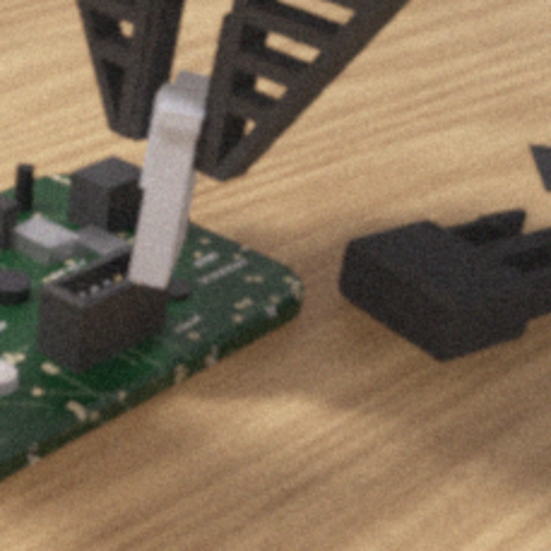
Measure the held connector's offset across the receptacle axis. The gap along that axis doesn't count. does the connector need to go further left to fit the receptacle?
yes
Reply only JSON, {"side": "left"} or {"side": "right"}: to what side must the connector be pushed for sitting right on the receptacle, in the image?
{"side": "left"}
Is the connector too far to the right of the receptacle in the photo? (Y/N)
Y
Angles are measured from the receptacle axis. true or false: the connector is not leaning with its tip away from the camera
true
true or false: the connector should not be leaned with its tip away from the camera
false
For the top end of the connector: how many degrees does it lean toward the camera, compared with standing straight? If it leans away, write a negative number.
-3°
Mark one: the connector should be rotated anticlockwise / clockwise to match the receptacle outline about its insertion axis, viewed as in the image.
clockwise
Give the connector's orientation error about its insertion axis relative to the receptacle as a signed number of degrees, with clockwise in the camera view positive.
-30°
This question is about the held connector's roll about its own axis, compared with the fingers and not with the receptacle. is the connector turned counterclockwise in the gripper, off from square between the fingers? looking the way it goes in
yes
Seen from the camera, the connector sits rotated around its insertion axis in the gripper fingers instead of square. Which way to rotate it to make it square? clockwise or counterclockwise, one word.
clockwise
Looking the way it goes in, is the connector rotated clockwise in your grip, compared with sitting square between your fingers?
No
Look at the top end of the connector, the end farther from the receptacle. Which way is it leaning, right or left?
Right
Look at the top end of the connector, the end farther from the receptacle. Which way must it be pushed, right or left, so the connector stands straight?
Left
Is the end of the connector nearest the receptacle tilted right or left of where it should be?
left
